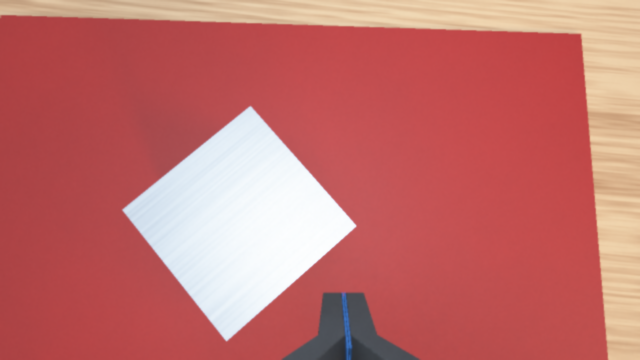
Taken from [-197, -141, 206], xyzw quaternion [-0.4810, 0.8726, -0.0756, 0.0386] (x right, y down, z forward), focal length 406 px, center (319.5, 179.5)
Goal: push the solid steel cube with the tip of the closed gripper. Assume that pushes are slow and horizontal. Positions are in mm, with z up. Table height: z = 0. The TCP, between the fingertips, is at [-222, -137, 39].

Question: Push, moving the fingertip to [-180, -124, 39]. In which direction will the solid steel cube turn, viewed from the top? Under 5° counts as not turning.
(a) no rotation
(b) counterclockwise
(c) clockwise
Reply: a

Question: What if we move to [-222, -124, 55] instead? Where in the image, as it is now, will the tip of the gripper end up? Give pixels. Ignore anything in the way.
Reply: [316, 336]

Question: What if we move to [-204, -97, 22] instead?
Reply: [241, 318]

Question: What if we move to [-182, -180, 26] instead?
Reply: [373, 173]

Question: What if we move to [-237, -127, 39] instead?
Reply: [343, 357]

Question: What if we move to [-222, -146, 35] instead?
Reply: [361, 296]

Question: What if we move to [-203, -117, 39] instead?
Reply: [275, 296]
